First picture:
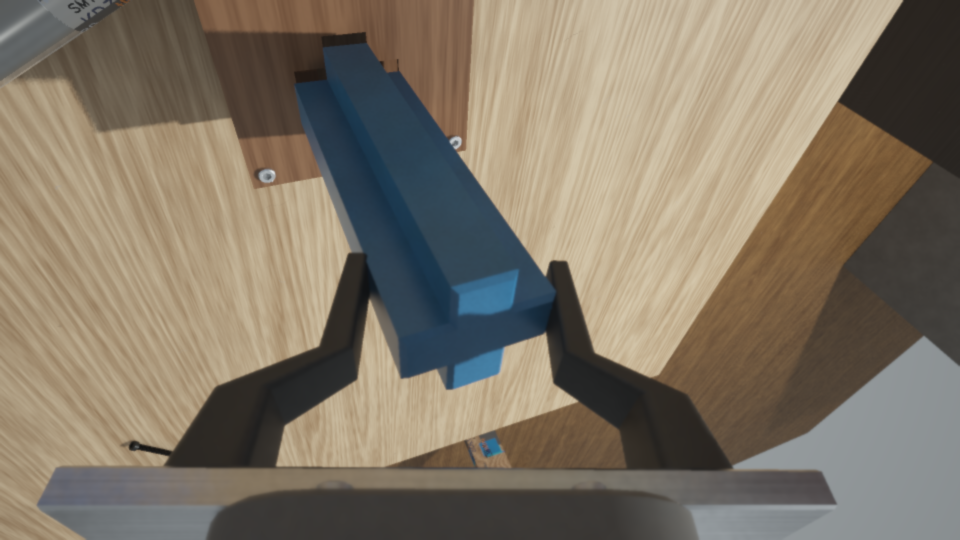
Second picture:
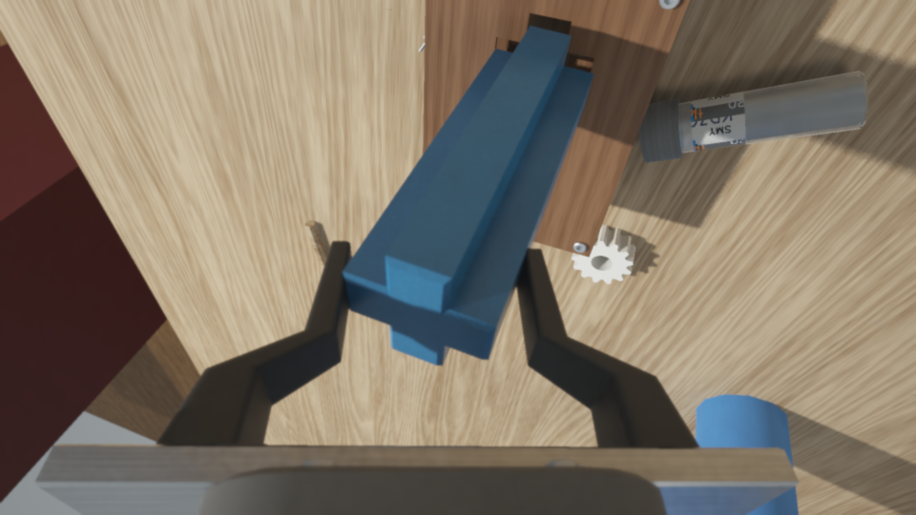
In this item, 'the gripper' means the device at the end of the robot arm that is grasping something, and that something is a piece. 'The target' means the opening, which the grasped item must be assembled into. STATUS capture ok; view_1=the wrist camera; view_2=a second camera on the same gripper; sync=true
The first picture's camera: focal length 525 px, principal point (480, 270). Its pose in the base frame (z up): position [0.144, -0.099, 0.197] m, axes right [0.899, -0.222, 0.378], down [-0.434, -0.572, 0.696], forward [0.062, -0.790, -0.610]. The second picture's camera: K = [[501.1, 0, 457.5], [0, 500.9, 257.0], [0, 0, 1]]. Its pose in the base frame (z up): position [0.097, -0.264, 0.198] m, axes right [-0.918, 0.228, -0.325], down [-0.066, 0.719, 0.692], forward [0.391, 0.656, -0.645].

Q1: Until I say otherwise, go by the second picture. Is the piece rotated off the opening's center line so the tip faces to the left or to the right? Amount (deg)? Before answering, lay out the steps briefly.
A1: Tip at (540, 77)
50 mm back along its center line: (495, 165)
If it were straight, that would be at (500, 162)
The difference has a component of 3.5 px to the left
At about 3.68 px/mm, that's 3.5 / 3.68 = 1.0 mm
Its rear end leans asin(1.0 / 50) = 1° that way, so its tip points to the right
So: right, 1°
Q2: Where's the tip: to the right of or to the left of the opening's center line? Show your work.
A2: Tip at (540, 77), opening at (540, 67)
Gap along the axis ≈ 6.8 mm
Pushed straight in, it lands at (545, 68)
Its miss has a component of 4.7 px to the right
Scale that way ≈ 2.91 px/mm
Offset = 4.7 / 2.91 = 1.6 mm
So: right
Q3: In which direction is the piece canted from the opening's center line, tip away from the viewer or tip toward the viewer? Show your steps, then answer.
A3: Tip at (540, 77)
50 mm back along its center line: (495, 165)
If it were straight, that would be at (500, 162)
The difference has a component of 4.8 px away from the viewer
At about 2.94 px/mm, that's 4.8 / 2.94 = 1.6 mm
Its rear end leans asin(1.6 / 50) = 2° that way, so its tip points toward the viewer
So: toward
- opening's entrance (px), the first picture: (350, 85)
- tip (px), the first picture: (349, 95)
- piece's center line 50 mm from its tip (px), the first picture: (397, 183)
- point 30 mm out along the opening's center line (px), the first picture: (373, 133)
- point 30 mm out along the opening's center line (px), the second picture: (519, 110)
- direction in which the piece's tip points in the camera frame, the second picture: [0.35, -0.70, 0.62]
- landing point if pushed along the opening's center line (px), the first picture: (345, 85)
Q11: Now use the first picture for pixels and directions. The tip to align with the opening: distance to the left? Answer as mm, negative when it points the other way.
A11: -1.5
